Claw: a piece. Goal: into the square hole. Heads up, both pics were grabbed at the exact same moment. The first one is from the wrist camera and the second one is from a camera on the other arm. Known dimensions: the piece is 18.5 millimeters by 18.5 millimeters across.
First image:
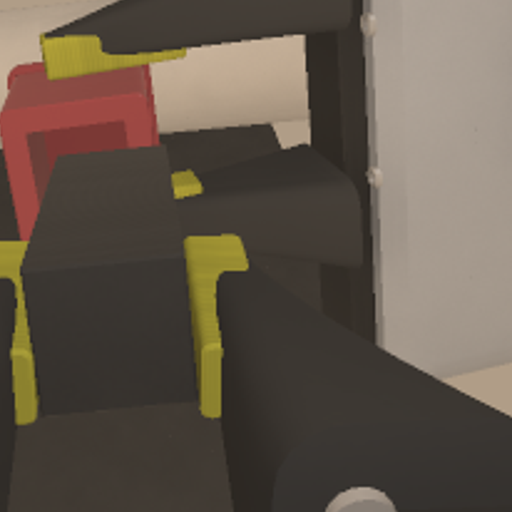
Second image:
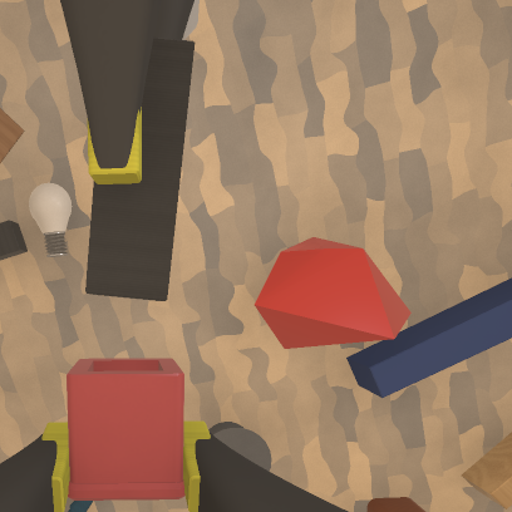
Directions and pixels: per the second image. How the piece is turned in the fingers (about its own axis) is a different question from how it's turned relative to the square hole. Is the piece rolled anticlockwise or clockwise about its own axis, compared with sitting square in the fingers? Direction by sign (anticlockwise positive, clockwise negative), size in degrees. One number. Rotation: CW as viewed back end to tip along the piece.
5
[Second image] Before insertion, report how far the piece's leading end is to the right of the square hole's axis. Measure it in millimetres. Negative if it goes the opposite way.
1
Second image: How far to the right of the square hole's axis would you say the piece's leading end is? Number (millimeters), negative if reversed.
1
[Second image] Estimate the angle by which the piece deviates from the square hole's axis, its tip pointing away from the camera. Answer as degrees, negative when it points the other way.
0
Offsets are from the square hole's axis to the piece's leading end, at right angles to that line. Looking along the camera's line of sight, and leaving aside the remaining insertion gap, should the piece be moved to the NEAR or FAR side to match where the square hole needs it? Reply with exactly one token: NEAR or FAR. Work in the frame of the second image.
FAR
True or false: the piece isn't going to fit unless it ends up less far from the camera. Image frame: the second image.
False
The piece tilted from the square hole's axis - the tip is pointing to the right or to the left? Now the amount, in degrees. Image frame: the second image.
6 deg left
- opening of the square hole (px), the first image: (82, 172)
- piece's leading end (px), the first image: (117, 201)
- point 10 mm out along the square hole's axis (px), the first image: (80, 192)
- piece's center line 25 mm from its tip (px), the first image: (115, 252)
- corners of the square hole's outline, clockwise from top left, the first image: (25, 133), (124, 120), (137, 210), (42, 223)
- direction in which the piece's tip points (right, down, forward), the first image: [-0.02, -0.24, 0.97]
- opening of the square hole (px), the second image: (125, 365)
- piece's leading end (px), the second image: (127, 297)
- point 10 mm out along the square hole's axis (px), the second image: (125, 327)
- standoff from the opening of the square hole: 18 mm
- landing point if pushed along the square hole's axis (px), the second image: (128, 369)
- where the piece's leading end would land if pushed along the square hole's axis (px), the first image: (116, 165)
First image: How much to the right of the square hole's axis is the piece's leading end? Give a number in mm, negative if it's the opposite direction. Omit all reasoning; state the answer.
7
